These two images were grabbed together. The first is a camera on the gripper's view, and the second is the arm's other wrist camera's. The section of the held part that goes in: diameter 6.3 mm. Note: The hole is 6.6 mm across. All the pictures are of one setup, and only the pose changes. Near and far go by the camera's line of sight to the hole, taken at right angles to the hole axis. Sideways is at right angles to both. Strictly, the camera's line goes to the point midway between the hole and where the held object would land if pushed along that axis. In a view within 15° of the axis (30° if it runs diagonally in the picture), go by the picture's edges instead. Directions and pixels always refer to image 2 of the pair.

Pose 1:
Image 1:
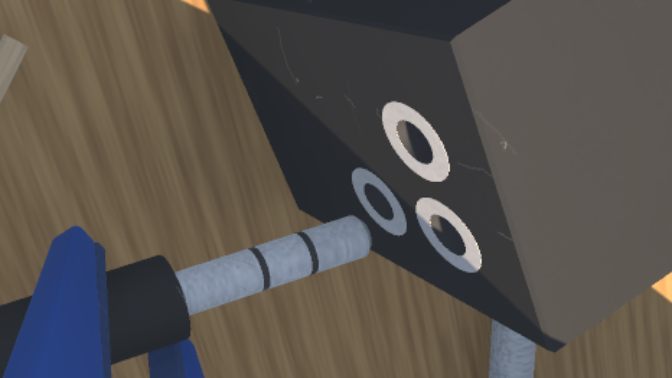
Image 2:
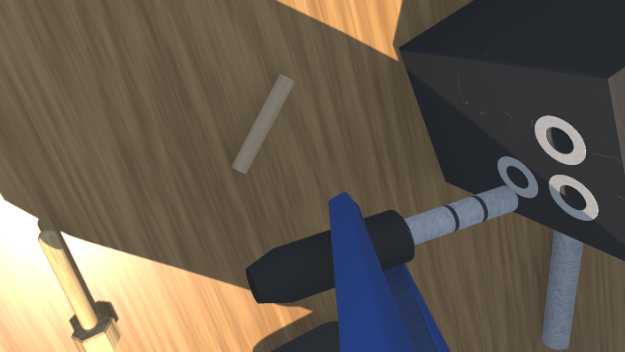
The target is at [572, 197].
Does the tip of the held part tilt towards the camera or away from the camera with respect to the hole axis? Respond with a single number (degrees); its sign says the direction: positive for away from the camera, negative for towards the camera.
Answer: 9

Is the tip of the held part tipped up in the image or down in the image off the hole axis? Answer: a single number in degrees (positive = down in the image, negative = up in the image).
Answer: 13

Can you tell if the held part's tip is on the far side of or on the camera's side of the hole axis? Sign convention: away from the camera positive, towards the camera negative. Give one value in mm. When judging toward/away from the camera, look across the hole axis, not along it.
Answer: 8.0

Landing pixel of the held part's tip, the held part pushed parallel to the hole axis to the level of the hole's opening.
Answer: [531, 183]

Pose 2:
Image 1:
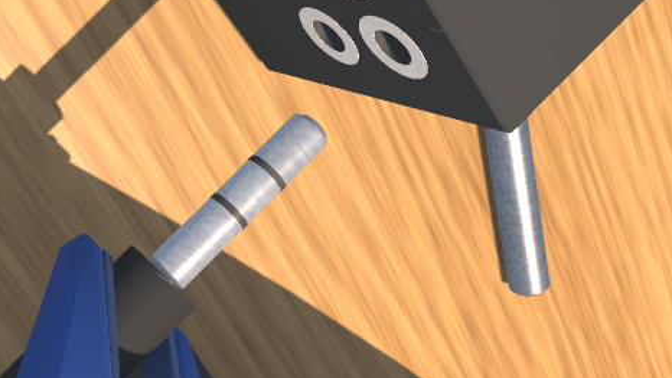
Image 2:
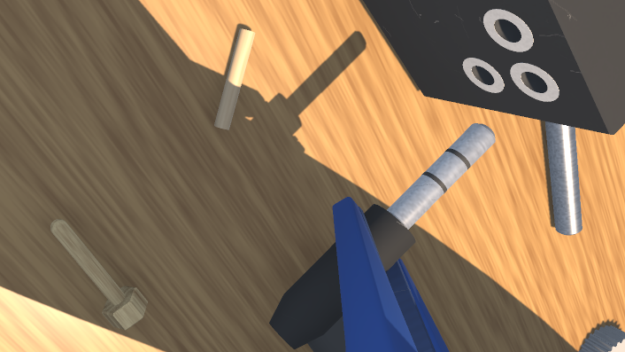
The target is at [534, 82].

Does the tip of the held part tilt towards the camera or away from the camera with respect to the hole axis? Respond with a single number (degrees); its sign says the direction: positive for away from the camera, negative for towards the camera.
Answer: 0

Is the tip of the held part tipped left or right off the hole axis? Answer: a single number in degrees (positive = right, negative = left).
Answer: 0

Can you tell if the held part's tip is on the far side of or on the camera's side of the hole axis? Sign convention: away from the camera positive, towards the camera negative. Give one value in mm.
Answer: 0.0

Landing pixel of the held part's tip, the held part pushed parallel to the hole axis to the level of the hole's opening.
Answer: [534, 82]

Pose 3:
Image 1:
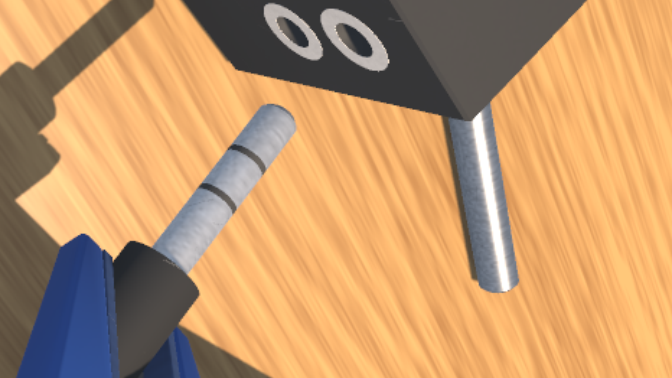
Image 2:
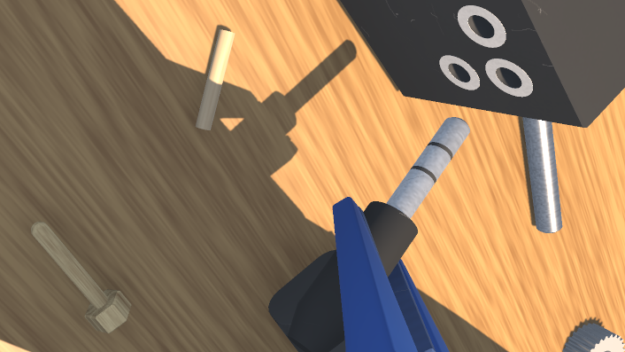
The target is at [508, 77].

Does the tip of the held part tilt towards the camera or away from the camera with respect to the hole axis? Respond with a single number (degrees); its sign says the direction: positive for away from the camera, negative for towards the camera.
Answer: 9

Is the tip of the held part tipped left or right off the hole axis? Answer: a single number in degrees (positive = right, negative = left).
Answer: -8

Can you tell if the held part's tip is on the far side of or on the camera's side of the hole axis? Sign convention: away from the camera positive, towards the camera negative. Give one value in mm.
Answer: 6.0

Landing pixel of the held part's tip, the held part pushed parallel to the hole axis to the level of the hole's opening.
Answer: [495, 85]

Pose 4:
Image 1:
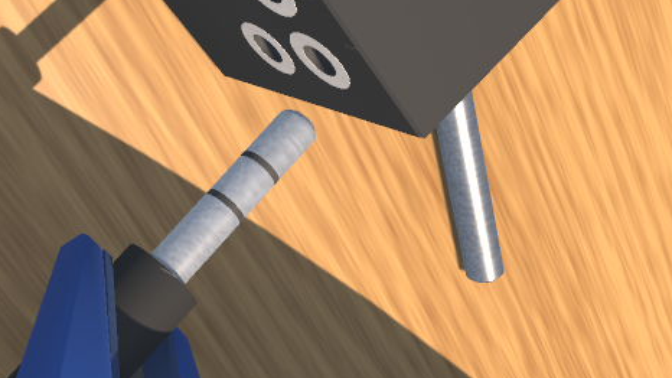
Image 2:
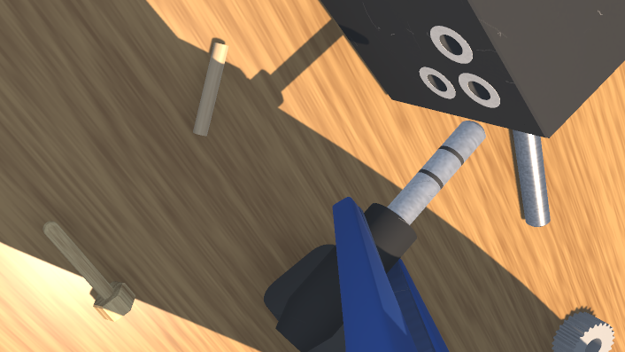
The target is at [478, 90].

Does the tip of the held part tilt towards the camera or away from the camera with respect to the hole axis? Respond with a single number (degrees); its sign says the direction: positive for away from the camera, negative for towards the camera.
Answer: 6

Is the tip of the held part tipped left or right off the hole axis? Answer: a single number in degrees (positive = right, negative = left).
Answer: -3

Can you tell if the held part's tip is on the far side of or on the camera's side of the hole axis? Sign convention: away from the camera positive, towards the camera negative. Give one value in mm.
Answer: -7.5

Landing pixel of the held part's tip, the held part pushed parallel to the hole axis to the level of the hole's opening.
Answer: [507, 94]

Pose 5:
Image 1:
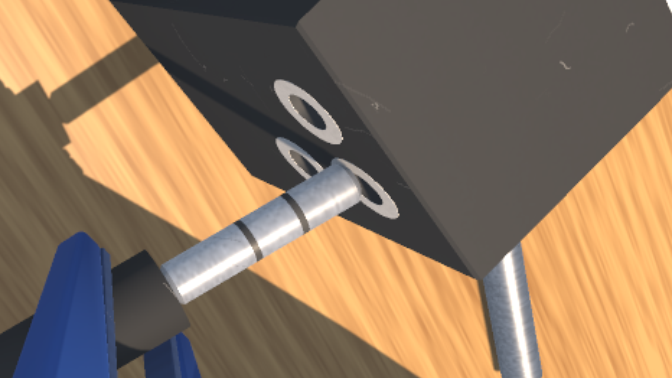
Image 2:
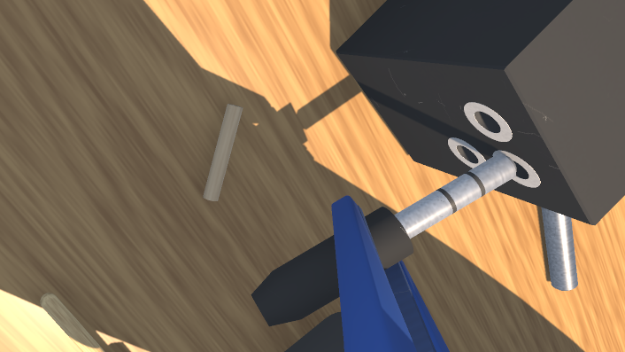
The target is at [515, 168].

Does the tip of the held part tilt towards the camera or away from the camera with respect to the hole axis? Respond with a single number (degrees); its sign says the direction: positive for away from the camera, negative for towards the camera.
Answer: 5

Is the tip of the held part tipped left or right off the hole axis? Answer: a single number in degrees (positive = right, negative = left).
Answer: 14

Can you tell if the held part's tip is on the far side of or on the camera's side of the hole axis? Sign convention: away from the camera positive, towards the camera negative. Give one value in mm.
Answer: -1.7

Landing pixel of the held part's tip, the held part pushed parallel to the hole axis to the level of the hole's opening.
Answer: [511, 161]
